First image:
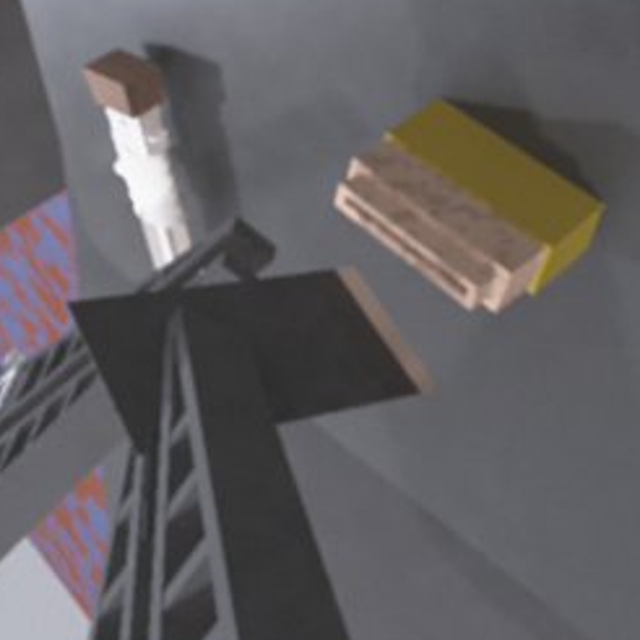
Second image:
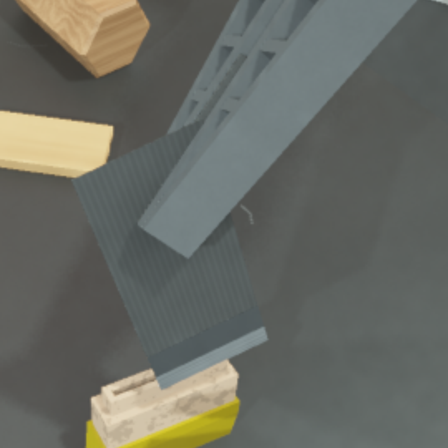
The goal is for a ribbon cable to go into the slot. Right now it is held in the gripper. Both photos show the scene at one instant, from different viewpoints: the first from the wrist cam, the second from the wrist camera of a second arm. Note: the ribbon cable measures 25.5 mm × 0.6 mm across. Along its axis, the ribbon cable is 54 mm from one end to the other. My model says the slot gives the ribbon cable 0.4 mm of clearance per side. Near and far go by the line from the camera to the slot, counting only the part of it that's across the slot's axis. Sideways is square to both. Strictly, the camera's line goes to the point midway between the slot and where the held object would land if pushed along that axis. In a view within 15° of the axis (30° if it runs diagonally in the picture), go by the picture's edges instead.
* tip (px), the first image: [393, 325]
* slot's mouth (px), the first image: [402, 244]
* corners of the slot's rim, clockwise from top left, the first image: [345, 196], [467, 289], [464, 296], [343, 202]
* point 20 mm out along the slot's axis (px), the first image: [320, 296]
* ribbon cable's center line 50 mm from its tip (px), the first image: [127, 370]
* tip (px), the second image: [214, 364]
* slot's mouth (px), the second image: [165, 372]
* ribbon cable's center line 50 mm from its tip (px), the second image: [144, 170]
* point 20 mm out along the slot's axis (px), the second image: [168, 311]
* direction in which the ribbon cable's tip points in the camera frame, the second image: [0.34, 0.73, 0.59]
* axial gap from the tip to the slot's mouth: 7.9 mm
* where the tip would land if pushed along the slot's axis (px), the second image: [211, 387]
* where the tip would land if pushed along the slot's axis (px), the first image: [424, 304]

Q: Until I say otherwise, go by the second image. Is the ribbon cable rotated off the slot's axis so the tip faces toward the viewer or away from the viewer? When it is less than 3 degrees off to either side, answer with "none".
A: toward

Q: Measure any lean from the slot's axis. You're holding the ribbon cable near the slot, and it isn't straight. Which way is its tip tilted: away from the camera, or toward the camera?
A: toward

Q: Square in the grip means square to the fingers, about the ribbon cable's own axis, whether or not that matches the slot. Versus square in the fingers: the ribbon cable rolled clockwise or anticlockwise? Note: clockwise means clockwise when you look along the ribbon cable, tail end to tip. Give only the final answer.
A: clockwise

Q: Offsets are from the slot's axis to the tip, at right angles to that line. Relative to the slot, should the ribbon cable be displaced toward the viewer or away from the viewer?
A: Away from the viewer

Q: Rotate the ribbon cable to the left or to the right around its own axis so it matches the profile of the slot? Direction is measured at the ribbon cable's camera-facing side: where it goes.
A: right

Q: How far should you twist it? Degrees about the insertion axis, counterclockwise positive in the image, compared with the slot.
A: +7

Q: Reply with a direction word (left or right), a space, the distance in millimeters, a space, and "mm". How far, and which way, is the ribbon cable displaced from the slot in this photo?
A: right 10.4 mm

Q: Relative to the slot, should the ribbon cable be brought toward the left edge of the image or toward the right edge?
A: It should be brought toward the left edge.

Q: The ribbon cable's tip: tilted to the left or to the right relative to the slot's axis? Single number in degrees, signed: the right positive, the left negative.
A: 19

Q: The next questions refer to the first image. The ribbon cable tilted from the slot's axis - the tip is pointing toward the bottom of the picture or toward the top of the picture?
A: down

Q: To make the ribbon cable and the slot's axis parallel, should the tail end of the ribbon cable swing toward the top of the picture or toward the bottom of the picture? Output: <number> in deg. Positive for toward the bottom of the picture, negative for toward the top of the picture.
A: 18
